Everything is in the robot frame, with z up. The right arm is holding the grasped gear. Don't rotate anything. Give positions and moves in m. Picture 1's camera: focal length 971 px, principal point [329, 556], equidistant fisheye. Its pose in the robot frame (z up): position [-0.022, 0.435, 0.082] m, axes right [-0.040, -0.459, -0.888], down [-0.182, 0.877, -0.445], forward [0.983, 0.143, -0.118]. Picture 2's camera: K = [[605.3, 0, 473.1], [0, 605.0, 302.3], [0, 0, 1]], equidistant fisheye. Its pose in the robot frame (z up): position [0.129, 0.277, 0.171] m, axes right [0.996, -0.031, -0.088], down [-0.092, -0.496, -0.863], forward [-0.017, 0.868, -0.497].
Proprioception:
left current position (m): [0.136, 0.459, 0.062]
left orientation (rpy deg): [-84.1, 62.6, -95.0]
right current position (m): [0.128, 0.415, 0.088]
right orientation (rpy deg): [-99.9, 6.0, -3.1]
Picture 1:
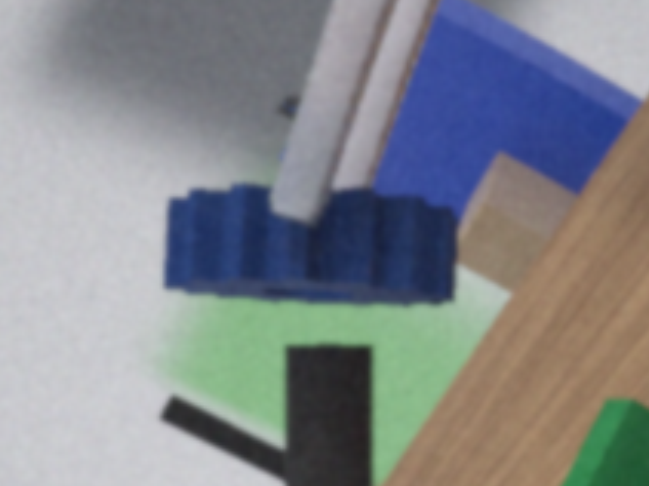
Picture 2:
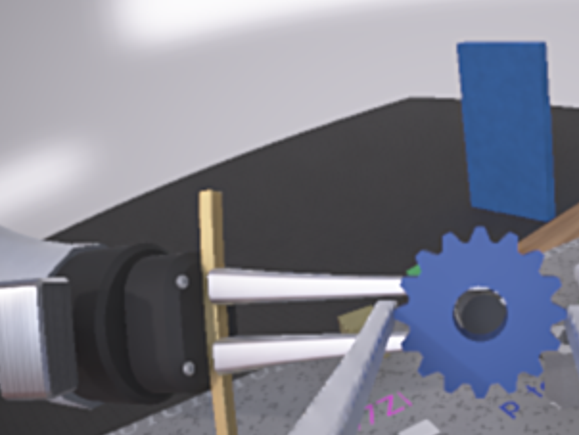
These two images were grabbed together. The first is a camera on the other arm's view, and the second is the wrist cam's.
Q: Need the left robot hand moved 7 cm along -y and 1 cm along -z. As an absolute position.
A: [0.136, 0.389, 0.052]
